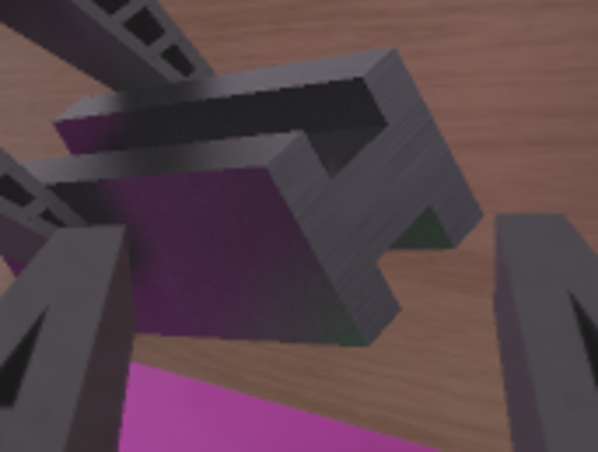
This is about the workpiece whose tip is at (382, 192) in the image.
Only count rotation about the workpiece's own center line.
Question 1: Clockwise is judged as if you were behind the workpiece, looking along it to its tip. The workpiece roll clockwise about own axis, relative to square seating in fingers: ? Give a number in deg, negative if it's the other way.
0

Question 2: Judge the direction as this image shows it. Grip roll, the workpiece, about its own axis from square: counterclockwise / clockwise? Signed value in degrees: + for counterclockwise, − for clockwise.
0
